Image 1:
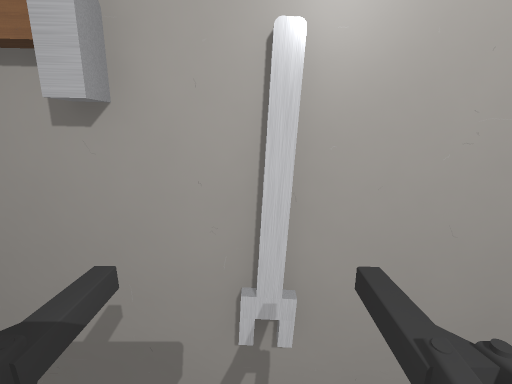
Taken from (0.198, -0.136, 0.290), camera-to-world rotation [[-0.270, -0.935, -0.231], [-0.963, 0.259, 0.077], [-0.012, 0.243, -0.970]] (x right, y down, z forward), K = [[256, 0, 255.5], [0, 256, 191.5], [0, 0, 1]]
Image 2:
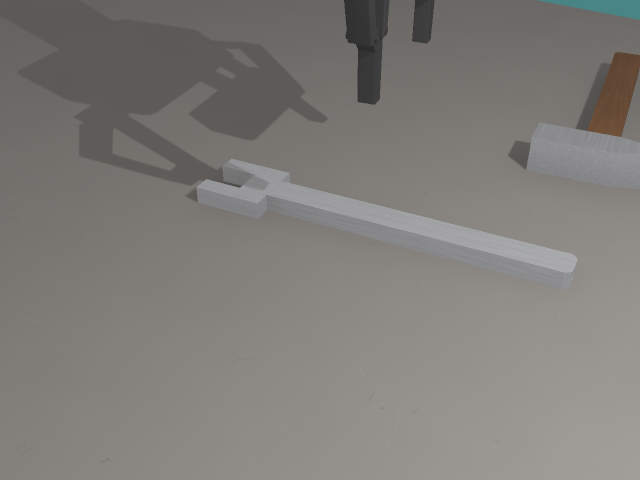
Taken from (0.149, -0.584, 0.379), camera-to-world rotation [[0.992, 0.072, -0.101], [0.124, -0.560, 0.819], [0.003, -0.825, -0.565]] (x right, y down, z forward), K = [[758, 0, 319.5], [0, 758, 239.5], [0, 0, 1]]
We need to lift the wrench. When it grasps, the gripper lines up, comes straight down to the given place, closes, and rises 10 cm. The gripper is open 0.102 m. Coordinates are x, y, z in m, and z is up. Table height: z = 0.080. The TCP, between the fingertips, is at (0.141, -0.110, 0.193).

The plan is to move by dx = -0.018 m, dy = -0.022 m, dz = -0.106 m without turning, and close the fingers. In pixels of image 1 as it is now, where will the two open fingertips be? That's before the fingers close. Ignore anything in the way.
(217, 218) and (339, 218)

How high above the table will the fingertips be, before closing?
0.007 m

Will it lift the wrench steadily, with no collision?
Yes.

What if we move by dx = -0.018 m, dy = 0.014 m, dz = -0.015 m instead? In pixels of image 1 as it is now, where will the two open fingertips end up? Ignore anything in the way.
(123, 297) and (324, 298)

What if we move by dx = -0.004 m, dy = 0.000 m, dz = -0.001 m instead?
(122, 282) and (356, 283)

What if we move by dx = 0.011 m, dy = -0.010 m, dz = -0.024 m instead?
(153, 226) and (354, 226)

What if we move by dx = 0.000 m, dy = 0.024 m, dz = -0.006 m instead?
(78, 281) and (299, 282)

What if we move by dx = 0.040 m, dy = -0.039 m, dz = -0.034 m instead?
(193, 155) and (394, 154)

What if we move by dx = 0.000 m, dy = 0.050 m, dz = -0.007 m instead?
(28, 294) and (244, 295)

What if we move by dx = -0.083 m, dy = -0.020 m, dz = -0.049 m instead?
(230, 334) and (380, 335)
